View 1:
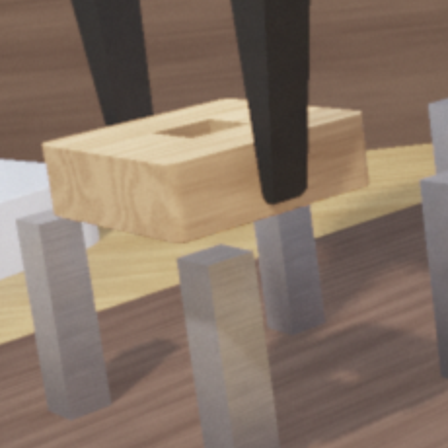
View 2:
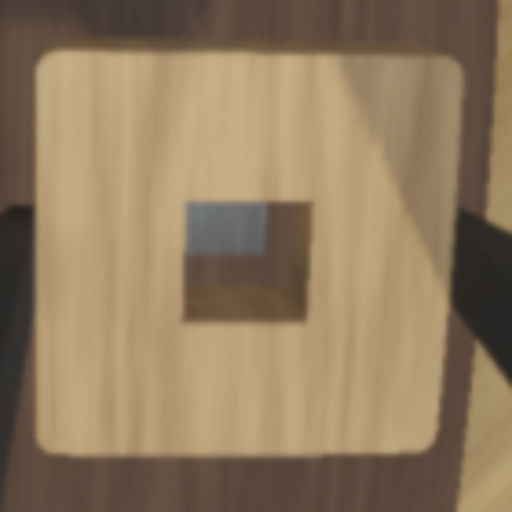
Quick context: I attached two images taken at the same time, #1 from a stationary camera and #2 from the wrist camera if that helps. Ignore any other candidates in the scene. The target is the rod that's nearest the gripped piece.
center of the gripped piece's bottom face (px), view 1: (210, 200)
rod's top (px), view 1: (214, 254)
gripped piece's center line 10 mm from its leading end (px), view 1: (203, 151)
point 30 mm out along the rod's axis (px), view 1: (193, 108)
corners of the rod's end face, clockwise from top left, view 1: (176, 258), (220, 243), (253, 250), (208, 265)
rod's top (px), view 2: (223, 212)
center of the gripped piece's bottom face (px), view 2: (235, 230)
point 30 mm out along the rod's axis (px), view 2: (247, 280)
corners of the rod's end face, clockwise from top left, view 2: (182, 170), (268, 170), (264, 253), (180, 253)
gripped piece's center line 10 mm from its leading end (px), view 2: (243, 252)
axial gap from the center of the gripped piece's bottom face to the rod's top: 11.2 mm
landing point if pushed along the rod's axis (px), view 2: (227, 208)
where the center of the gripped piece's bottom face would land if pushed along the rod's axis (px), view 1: (218, 254)
